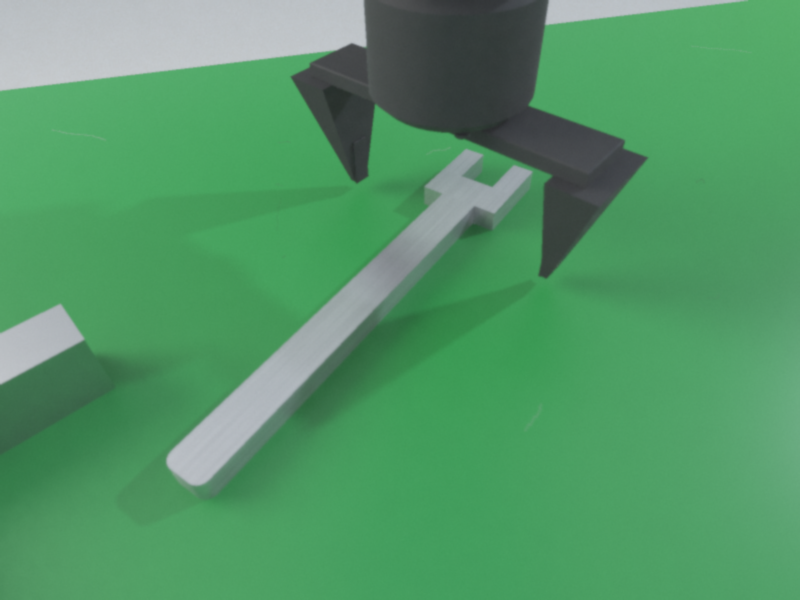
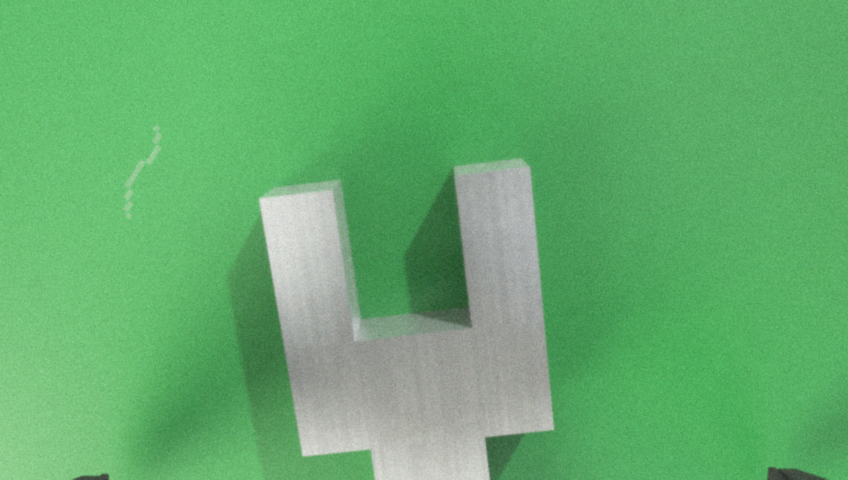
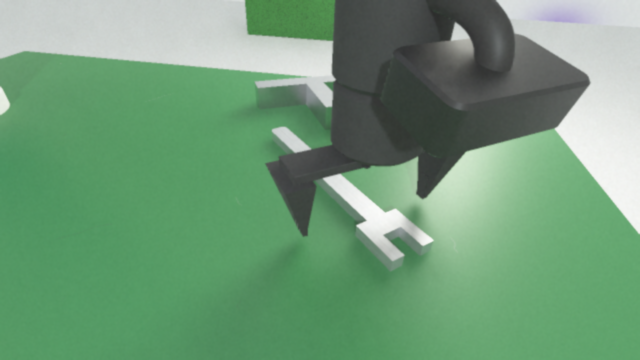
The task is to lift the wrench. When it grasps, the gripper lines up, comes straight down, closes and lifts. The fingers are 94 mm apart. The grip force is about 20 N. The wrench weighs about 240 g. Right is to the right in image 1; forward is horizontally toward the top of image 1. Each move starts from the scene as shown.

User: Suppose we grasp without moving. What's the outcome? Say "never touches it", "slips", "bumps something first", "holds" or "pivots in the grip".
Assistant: holds

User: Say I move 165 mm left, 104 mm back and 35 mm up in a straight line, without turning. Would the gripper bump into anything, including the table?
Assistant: No

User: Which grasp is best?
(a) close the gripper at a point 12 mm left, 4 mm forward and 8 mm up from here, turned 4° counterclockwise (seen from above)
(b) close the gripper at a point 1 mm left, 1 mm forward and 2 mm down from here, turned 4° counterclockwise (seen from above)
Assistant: (b)

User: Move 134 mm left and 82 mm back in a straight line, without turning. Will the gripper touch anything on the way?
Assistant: Yes

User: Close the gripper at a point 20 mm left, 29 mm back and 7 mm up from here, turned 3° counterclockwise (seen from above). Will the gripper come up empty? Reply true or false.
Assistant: true

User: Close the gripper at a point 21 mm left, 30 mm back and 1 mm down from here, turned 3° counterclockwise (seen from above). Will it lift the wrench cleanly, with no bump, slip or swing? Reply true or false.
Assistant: true

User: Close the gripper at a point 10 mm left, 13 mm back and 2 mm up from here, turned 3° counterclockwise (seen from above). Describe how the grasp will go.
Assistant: It's held firmly, and lifts cleanly.
